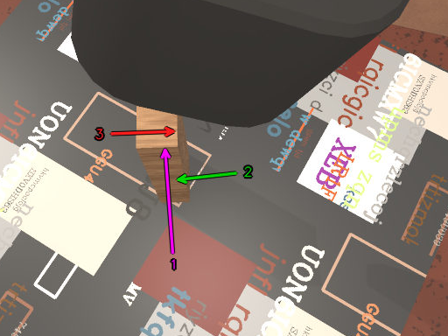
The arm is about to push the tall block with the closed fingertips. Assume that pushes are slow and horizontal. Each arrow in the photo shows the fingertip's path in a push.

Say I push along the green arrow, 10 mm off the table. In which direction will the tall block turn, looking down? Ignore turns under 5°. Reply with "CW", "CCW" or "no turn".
CW
